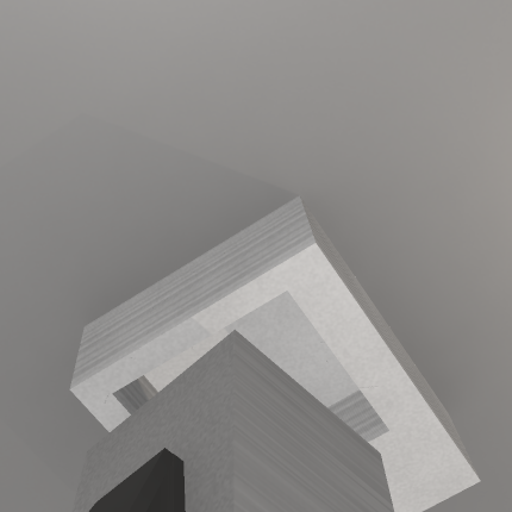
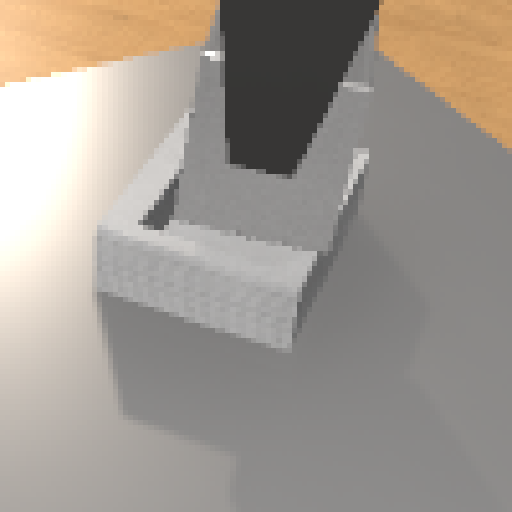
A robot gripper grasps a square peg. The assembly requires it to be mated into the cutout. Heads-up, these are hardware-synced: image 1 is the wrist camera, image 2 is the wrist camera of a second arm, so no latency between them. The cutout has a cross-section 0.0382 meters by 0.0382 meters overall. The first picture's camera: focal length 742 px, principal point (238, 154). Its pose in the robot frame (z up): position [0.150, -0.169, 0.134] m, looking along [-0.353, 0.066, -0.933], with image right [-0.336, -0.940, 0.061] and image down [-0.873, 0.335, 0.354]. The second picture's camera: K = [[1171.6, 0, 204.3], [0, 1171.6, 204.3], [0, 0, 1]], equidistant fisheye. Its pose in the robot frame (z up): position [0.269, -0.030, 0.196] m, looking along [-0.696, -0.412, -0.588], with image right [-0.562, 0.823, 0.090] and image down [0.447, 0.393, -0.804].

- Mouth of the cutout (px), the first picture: (254, 412)
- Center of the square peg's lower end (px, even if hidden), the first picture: (233, 448)
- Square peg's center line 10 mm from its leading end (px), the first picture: (233, 491)
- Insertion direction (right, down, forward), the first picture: [-0.06, -0.35, 0.93]
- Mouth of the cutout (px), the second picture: (236, 205)
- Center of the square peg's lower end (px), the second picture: (260, 193)
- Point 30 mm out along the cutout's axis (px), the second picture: (250, 105)
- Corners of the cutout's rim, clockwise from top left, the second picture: (194, 149), (328, 188), (284, 270), (138, 224)
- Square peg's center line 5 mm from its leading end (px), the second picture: (263, 178)
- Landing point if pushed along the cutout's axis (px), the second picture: (257, 210)
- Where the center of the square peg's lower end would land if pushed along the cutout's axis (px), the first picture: (232, 428)
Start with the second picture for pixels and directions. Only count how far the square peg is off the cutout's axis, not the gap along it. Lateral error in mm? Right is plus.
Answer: 5.4 mm
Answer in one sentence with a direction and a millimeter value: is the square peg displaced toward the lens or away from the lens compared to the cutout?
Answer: It is displaced 0.7 mm toward the lens.
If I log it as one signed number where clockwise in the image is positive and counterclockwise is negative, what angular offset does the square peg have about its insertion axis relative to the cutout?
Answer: -12°
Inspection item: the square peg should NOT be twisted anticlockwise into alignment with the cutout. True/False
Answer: True
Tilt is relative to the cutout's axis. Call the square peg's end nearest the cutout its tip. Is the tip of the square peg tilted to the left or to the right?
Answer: The tip is tilted to the left.
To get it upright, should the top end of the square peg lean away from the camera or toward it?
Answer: away
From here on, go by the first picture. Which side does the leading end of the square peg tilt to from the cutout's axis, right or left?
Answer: Right
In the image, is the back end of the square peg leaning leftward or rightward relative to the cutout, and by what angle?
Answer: Leftward, 4°
